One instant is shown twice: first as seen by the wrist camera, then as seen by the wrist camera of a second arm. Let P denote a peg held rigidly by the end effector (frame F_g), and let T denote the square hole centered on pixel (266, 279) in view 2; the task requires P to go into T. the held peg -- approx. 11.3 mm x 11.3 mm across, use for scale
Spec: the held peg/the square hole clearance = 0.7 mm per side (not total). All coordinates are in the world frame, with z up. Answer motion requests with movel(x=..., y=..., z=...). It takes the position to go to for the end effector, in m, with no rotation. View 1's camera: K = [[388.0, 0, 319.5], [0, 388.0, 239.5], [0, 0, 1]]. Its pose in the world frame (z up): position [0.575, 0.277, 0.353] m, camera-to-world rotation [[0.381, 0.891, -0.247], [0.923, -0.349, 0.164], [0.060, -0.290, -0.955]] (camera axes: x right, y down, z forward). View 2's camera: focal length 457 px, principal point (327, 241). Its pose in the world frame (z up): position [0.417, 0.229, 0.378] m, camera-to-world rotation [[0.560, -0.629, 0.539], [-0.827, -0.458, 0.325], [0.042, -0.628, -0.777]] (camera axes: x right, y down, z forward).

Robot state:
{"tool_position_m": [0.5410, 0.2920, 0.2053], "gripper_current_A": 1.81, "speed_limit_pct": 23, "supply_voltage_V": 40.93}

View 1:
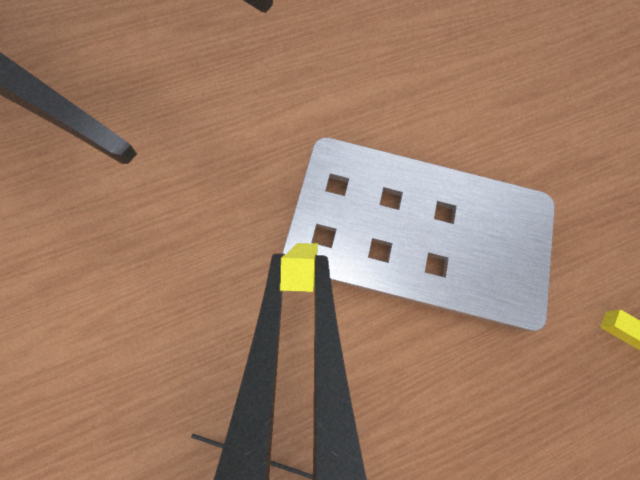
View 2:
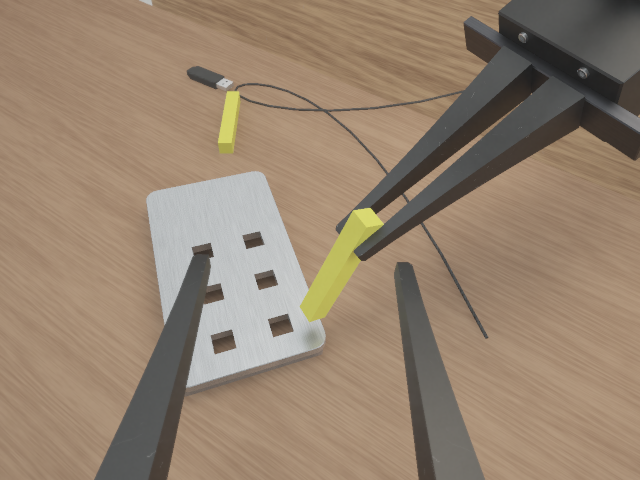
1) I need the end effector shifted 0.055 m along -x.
movel(x=0.4860, y=0.2920, z=0.2053)
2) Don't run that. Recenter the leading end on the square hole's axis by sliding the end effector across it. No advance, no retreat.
movel(x=0.5511, y=0.3349, z=0.2053)
